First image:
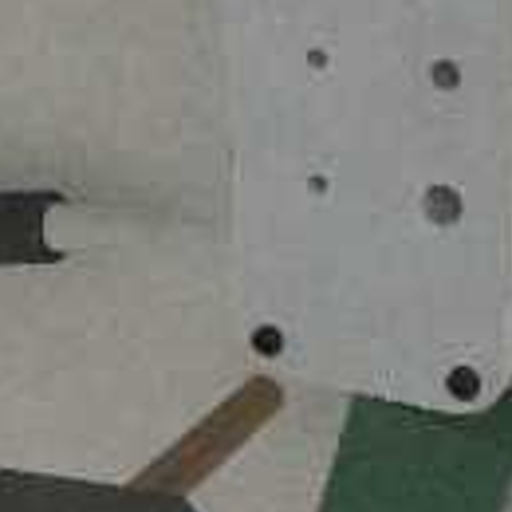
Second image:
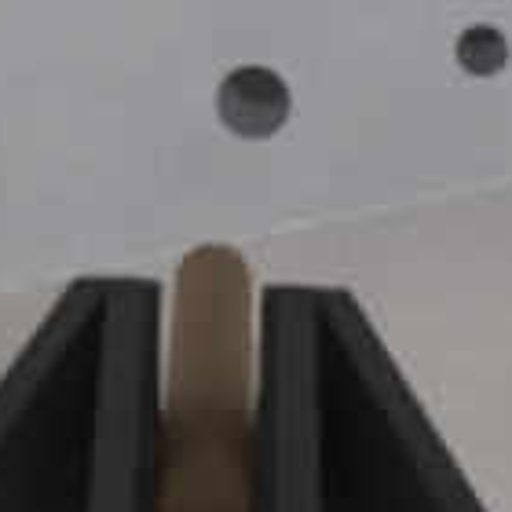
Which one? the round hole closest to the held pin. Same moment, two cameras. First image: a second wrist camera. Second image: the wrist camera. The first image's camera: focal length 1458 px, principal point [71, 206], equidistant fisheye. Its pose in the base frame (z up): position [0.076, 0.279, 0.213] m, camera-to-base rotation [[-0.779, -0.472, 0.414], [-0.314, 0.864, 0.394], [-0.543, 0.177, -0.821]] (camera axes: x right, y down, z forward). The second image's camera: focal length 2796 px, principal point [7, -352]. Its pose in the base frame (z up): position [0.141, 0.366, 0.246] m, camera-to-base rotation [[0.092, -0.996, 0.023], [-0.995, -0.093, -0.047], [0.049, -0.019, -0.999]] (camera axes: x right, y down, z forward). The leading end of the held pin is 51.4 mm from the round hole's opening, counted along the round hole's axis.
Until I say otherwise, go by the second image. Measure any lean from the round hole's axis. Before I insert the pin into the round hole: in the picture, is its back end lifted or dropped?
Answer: Lifted

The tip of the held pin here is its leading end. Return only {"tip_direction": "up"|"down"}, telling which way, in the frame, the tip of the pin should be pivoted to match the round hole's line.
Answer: {"tip_direction": "up"}
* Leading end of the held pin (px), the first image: [266, 392]
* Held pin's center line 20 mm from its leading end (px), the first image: [161, 485]
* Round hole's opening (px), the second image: [252, 102]

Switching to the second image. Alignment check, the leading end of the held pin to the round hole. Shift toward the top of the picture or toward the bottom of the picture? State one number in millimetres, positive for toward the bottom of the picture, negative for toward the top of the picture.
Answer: -0.1
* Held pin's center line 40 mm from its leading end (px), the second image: [205, 498]
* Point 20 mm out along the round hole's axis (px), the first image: [383, 269]
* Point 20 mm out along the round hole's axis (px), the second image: [235, 159]
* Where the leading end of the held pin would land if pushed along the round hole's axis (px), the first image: [443, 200]
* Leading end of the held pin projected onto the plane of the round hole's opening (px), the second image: [263, 103]
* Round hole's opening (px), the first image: [441, 205]
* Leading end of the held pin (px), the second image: [213, 279]

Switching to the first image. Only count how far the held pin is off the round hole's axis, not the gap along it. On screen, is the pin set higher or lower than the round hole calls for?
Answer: higher
